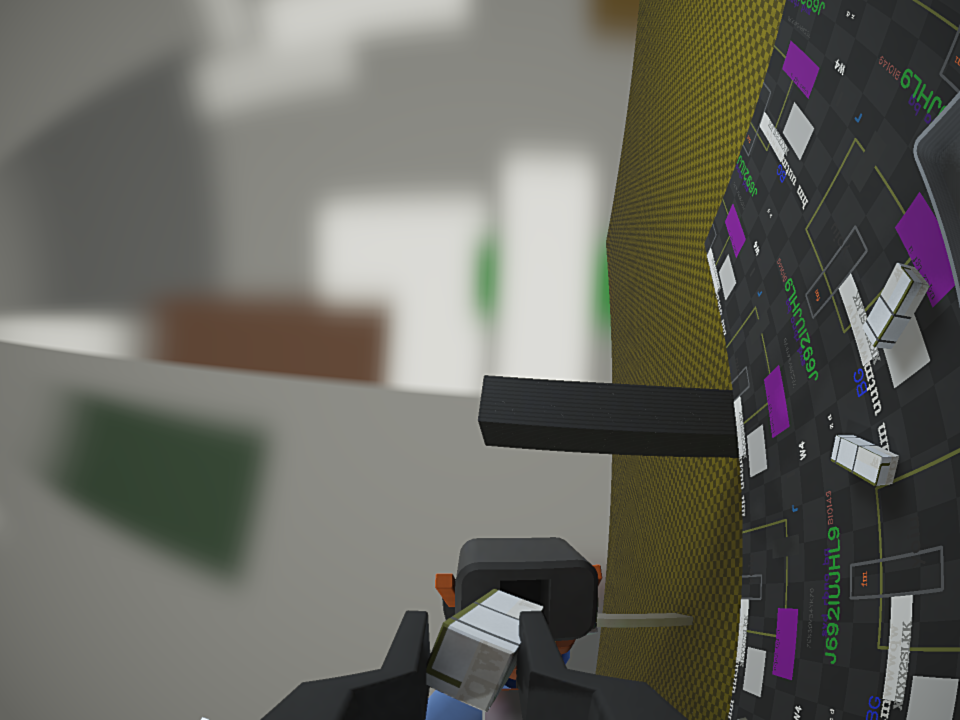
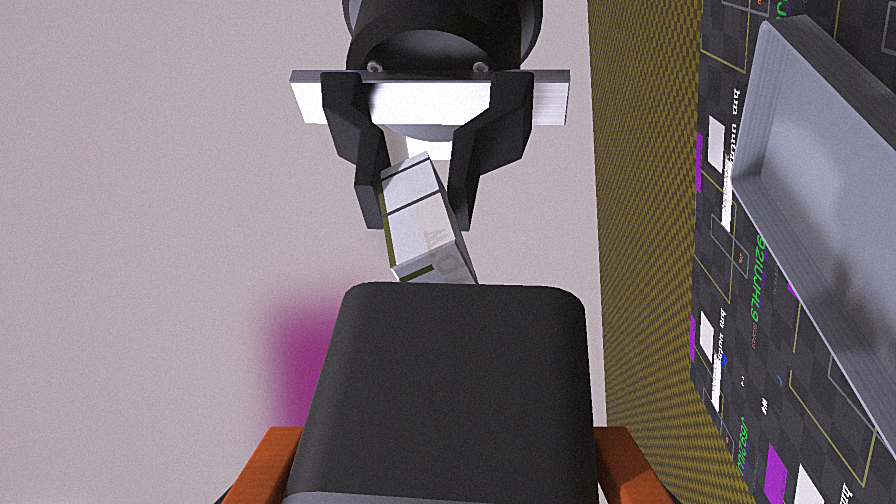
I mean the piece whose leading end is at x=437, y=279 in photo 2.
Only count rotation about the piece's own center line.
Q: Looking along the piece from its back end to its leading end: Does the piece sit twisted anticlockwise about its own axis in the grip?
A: No
